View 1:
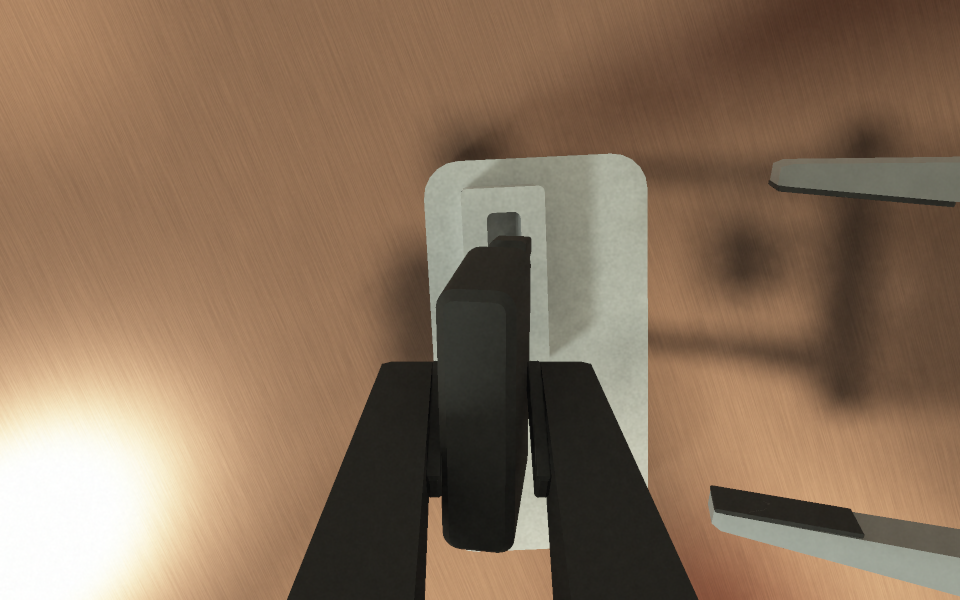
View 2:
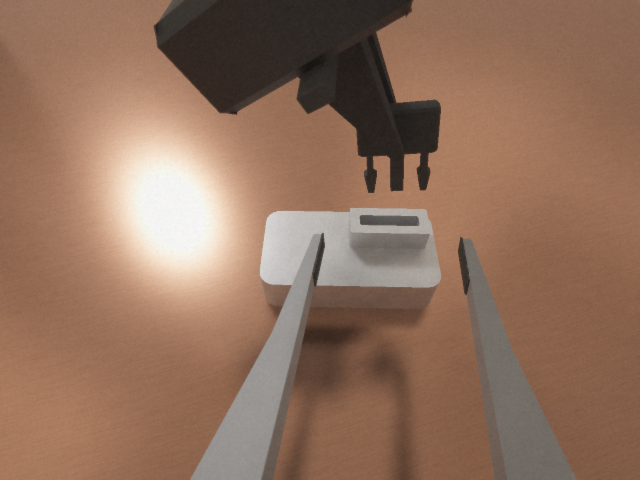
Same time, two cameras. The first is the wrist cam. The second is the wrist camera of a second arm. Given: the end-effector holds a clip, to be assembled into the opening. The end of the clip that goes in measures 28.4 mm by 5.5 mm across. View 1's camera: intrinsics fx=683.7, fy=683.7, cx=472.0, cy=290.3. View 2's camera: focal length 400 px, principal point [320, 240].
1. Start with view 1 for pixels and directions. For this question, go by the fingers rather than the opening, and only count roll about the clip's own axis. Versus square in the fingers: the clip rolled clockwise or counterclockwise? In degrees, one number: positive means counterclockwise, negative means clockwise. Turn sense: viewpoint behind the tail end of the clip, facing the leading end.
1
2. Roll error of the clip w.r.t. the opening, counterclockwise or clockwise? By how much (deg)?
clockwise, 3°
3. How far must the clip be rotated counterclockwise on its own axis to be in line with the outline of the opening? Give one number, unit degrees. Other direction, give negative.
3
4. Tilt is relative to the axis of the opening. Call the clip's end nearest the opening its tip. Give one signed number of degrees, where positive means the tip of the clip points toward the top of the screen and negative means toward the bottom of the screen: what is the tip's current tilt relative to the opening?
8
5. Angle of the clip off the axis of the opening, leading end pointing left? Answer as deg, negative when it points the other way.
-9
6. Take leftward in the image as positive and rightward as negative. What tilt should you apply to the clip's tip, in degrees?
9°
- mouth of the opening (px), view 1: [506, 288]
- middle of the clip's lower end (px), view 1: [513, 312]
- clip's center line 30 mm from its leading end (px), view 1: [486, 397]
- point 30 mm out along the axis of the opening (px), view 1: [516, 322]
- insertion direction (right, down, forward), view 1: [0.00, -0.18, 0.98]
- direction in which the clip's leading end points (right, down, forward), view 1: [0.16, -0.31, 0.94]
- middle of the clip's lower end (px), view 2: [396, 188]
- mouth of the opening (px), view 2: [389, 220]
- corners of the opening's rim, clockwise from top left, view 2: [359, 215], [418, 216], [419, 226], [360, 225]
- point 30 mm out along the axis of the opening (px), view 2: [399, 176]
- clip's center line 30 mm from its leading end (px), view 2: [397, 127]
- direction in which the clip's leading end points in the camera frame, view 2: [0.12, 0.72, 0.68]
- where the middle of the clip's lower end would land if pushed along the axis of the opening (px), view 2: [389, 220]
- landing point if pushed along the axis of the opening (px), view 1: [506, 288]
